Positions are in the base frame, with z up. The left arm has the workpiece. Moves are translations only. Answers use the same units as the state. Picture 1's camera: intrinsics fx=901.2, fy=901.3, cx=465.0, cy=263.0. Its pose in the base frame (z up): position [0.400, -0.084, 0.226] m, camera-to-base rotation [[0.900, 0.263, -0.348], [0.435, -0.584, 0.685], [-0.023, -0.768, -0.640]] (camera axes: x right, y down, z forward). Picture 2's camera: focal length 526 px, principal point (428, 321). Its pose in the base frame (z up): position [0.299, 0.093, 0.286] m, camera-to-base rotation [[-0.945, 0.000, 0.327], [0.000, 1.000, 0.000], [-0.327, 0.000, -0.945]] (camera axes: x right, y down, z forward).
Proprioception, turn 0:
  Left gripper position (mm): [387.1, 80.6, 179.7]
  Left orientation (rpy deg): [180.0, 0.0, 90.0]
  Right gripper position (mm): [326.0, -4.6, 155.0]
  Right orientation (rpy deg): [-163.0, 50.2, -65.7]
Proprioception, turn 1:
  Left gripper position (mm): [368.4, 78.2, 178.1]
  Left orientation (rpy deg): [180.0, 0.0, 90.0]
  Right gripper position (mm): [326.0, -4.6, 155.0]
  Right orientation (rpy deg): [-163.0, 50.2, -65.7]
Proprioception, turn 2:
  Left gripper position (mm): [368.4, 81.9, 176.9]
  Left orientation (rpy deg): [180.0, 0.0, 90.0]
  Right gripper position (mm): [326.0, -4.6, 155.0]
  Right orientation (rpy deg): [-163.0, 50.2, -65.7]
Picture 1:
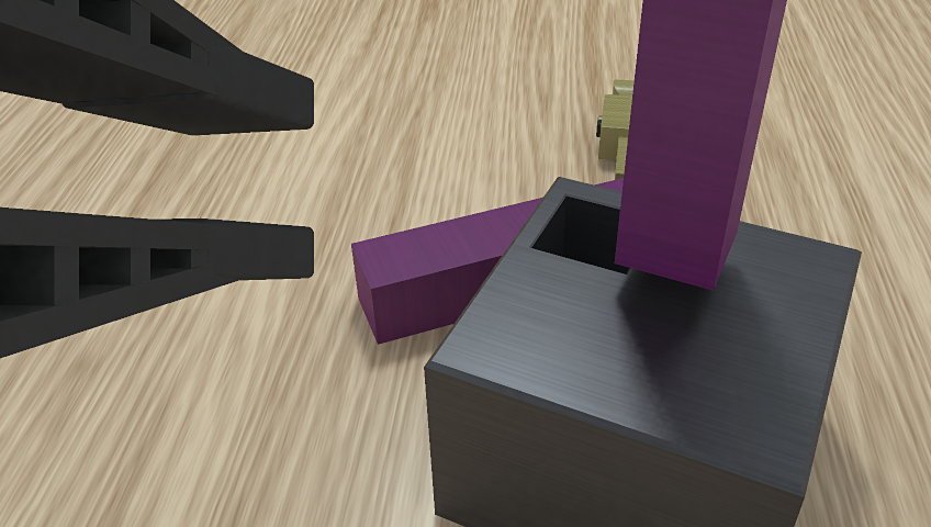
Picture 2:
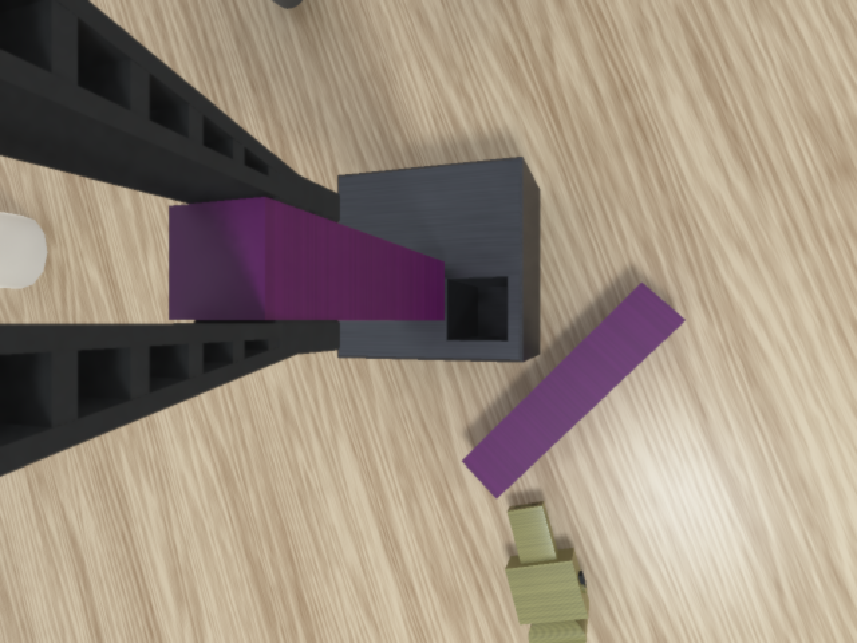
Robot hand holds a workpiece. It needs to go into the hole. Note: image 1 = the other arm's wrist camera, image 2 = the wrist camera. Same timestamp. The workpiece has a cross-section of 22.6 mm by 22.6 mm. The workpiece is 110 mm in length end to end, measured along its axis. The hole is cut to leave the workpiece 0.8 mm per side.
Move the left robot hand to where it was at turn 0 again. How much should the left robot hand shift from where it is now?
[18.7, -1.3, 2.8]
